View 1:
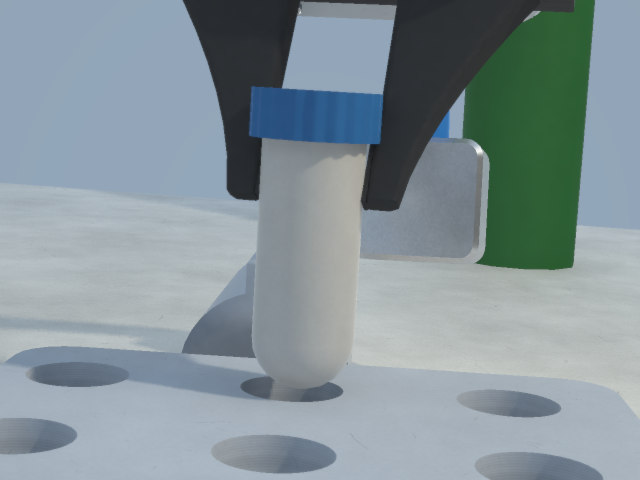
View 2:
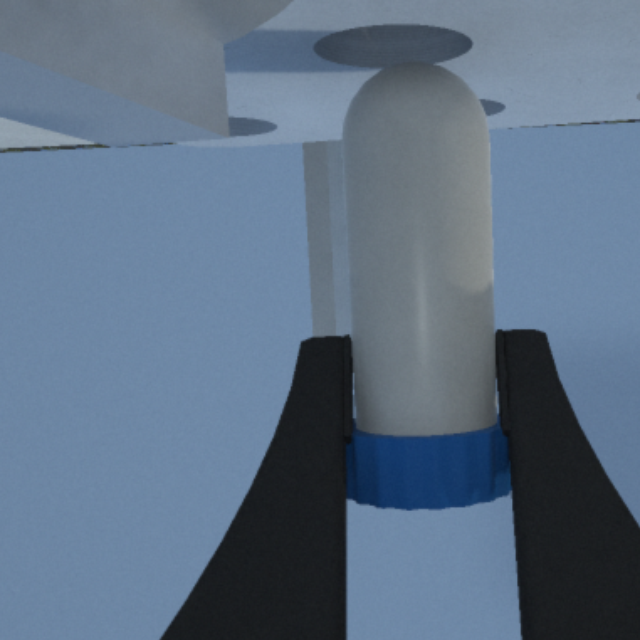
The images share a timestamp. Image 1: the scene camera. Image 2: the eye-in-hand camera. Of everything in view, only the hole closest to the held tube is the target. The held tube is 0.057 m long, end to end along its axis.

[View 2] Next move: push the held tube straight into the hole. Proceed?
Not yet. Move the held tube 2.4 mm left and 3.1 mm to the near side. Then guide it straight in.
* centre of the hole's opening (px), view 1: (291, 388)
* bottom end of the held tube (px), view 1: (299, 386)
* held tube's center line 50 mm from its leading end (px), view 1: (315, 126)
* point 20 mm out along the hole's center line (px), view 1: (297, 287)
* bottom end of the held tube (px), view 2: (412, 65)
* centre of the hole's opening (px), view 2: (393, 48)
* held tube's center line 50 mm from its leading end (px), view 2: (427, 439)
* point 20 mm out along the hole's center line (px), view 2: (399, 208)
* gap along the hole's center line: 1.4 mm
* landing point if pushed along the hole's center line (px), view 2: (412, 53)
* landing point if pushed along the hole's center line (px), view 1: (299, 393)
